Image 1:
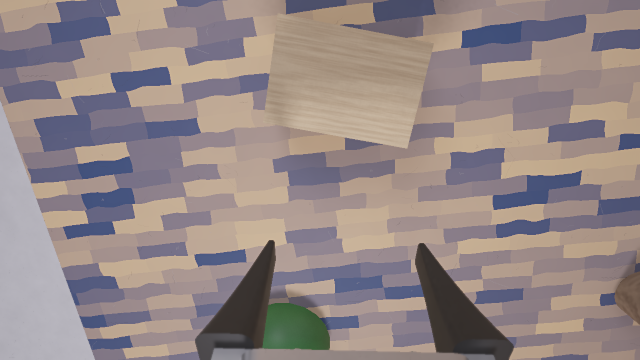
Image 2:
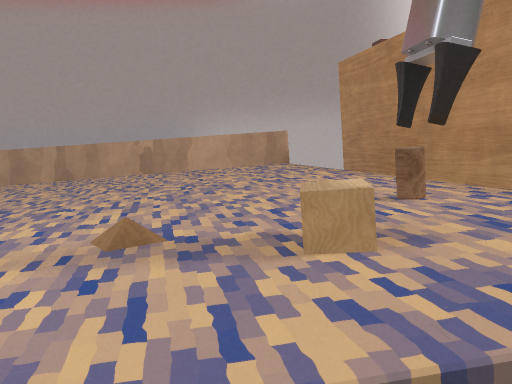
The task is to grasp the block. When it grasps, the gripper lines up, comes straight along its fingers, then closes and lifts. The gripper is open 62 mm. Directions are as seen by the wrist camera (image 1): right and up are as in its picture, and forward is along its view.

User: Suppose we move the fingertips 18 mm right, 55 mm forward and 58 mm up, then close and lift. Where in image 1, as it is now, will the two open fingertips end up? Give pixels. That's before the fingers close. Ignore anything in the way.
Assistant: (317, 134) and (423, 135)

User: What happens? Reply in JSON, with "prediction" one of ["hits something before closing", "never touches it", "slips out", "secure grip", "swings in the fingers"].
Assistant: {"prediction": "slips out"}

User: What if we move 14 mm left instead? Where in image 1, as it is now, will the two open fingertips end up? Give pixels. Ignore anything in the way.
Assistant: (244, 249) and (385, 252)

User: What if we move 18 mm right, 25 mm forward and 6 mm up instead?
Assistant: (316, 228) and (439, 230)
